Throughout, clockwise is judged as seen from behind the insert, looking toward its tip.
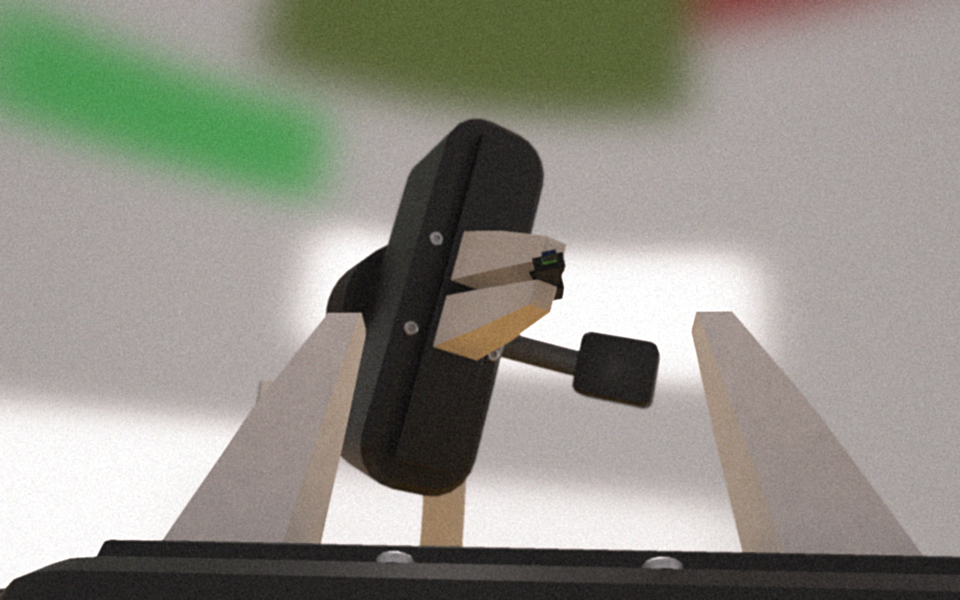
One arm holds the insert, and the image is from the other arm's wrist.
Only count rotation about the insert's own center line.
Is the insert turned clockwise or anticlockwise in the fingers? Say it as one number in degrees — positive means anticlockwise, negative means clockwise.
-25
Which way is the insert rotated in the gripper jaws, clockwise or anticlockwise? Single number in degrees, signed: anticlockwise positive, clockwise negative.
-25
